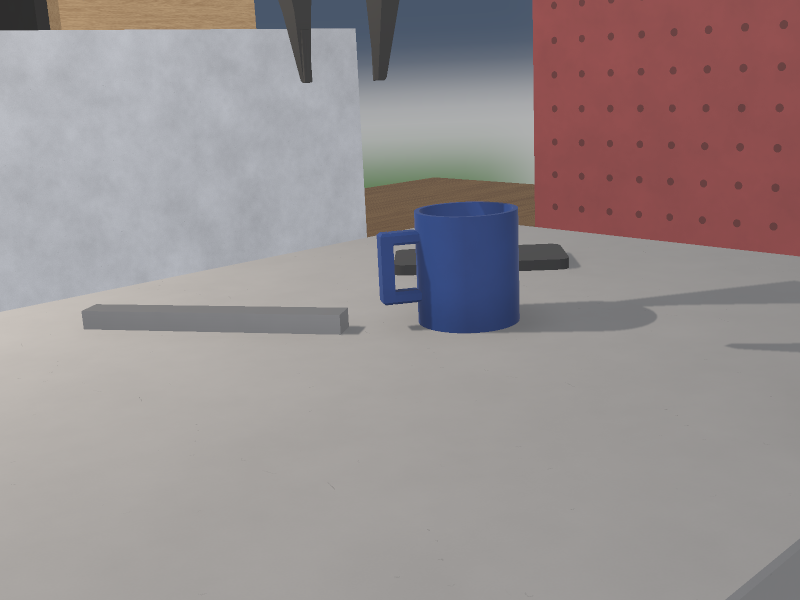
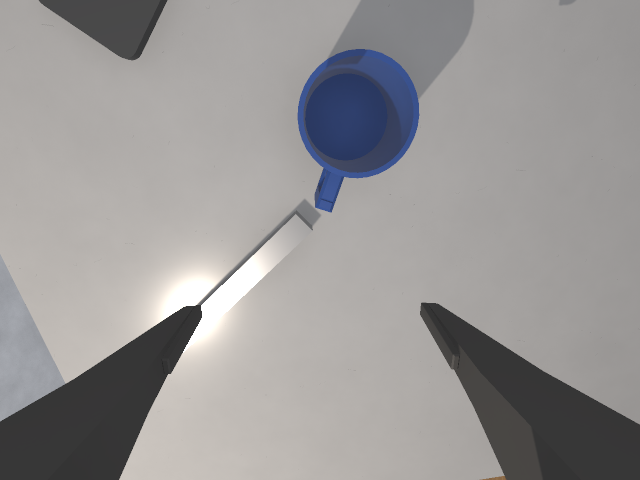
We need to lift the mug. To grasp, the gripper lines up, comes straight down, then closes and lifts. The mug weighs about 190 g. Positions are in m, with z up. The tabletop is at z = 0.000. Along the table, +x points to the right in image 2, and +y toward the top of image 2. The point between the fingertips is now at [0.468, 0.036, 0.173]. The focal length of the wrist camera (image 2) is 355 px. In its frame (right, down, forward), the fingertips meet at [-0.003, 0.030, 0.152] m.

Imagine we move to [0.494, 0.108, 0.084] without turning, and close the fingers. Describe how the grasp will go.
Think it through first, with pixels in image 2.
Open fingertips: [276, 128] and [429, 128]
Their height above the table: 0.084 m
Way in: clear.
Between the pads: nothing. They close 0.002 m short of it.
Answer: The fingers miss it, and close on air.
